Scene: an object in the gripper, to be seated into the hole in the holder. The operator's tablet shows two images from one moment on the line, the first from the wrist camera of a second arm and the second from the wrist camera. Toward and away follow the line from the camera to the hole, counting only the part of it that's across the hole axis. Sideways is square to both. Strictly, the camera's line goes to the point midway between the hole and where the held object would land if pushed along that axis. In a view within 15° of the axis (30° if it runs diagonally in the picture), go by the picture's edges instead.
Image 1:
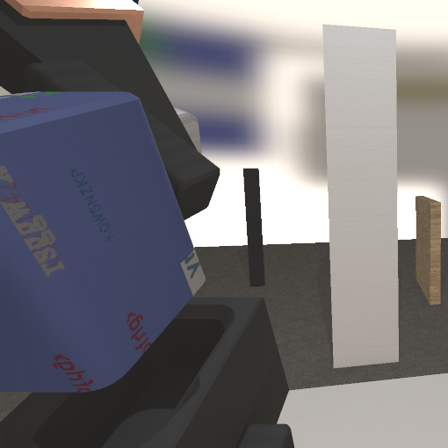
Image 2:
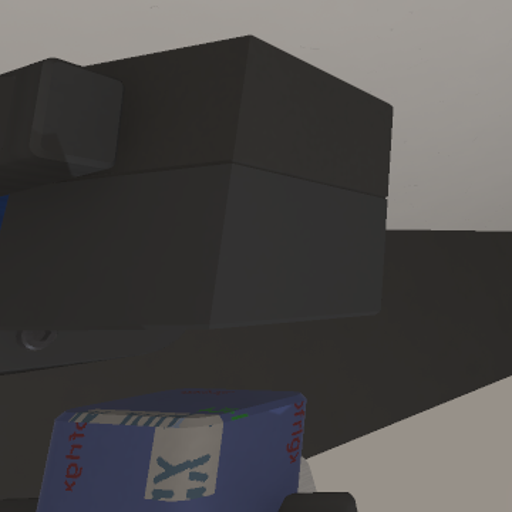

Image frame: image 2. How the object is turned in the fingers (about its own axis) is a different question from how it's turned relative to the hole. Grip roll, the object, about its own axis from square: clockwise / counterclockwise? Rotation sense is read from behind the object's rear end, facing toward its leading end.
Counterclockwise
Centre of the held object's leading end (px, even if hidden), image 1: [118, 324]
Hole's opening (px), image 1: [140, 364]
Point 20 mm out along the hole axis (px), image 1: [72, 244]
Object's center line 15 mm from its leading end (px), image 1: [62, 223]
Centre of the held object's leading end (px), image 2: [189, 401]
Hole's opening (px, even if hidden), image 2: [200, 322]
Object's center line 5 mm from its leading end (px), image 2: [181, 456]
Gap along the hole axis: 8 mm
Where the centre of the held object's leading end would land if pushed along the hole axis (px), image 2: [201, 322]
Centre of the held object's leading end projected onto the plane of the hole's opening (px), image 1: [140, 364]
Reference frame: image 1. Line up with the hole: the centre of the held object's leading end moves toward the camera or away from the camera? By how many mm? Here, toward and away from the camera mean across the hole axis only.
0 mm
